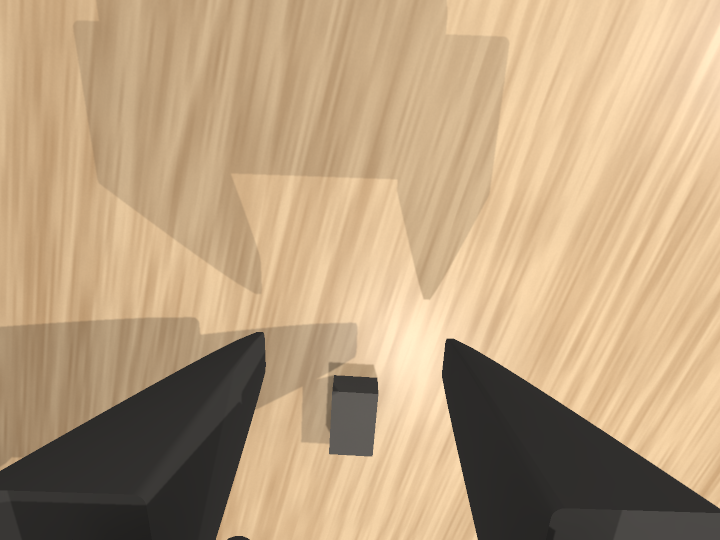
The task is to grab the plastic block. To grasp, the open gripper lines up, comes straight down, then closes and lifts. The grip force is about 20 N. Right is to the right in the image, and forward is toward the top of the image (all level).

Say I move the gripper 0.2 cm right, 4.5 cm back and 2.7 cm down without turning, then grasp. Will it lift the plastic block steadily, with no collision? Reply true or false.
true

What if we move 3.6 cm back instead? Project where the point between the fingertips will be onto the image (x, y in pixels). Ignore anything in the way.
[354, 432]

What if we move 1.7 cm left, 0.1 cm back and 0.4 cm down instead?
[311, 351]

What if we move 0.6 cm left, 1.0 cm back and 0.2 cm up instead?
[338, 379]
